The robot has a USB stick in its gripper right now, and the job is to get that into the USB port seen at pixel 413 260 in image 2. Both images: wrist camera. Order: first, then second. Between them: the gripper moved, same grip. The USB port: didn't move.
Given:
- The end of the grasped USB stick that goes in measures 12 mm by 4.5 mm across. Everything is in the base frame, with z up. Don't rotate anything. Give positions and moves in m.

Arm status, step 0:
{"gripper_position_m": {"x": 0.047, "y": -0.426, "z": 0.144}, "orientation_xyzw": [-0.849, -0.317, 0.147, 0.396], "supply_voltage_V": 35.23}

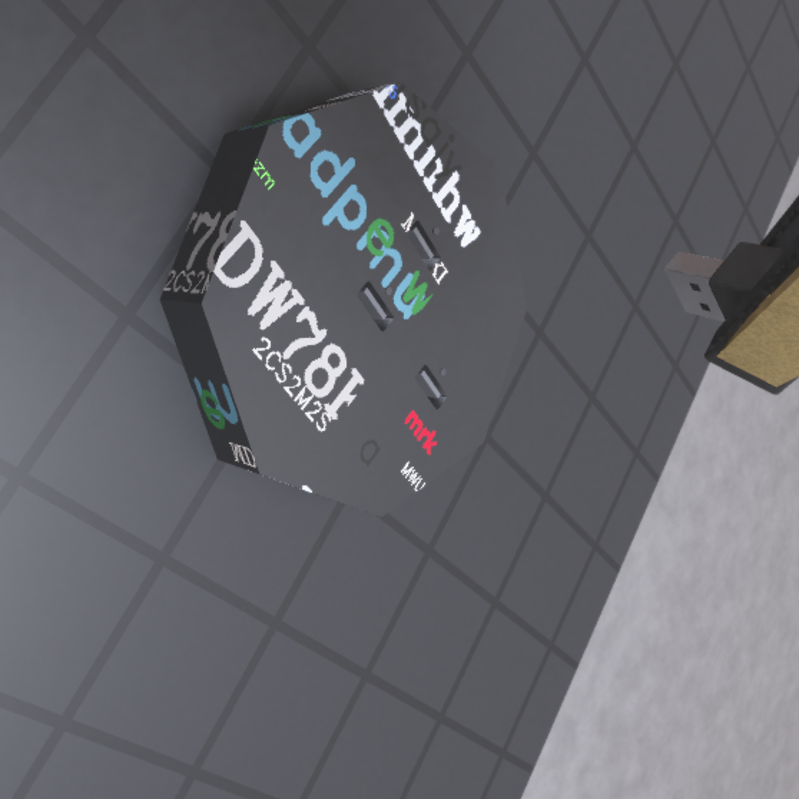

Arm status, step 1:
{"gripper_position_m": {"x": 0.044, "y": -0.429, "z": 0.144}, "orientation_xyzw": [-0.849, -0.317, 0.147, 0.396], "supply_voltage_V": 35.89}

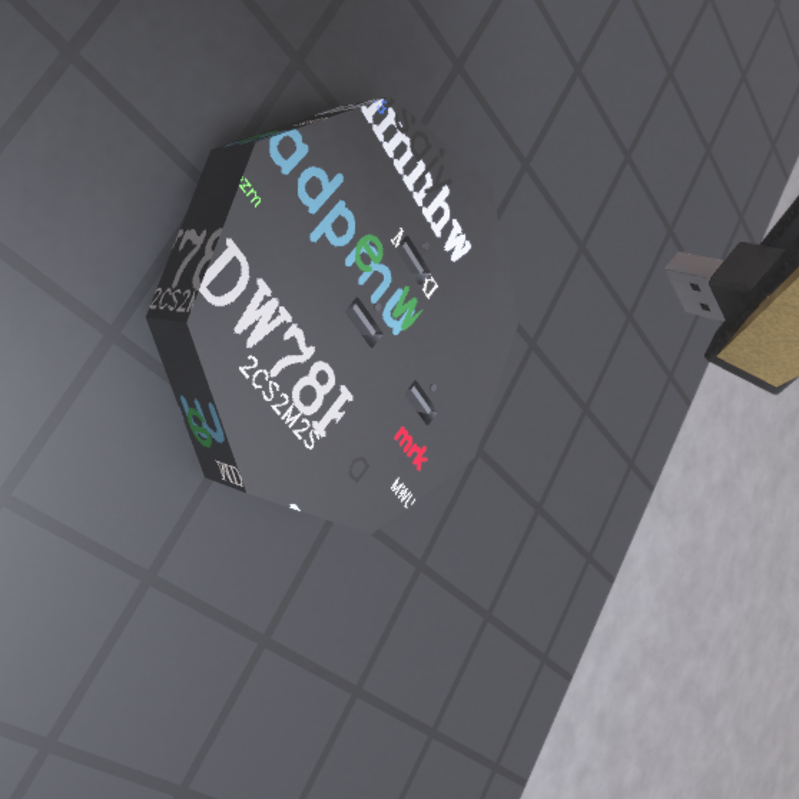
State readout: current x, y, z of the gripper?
{"x": 0.044, "y": -0.429, "z": 0.144}
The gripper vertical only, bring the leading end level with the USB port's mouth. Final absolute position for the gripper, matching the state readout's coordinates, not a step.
{"x": 0.044, "y": -0.429, "z": 0.070}
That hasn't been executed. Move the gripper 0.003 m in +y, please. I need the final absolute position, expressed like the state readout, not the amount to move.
{"x": 0.044, "y": -0.426, "z": 0.144}
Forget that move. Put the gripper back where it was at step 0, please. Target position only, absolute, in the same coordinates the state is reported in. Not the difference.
{"x": 0.047, "y": -0.426, "z": 0.144}
